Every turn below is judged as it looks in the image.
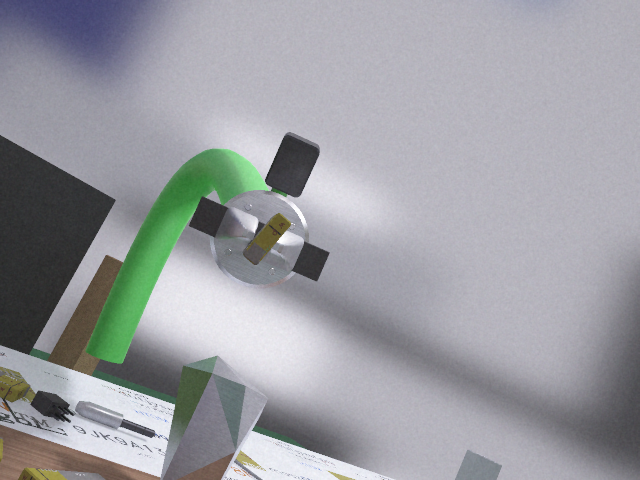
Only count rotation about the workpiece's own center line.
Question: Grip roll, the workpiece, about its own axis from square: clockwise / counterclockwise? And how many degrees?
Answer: 17 degrees clockwise
